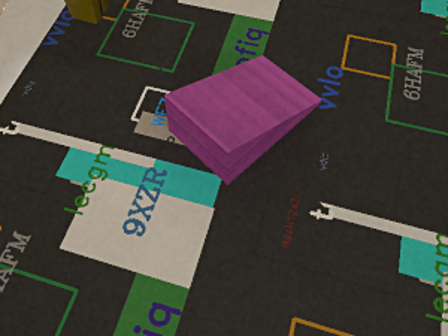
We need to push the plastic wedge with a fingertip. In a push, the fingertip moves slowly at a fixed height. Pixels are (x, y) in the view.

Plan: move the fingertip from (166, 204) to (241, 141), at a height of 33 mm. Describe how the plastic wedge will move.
It slides, and turns counterclockwise by about 20° (seen from above).
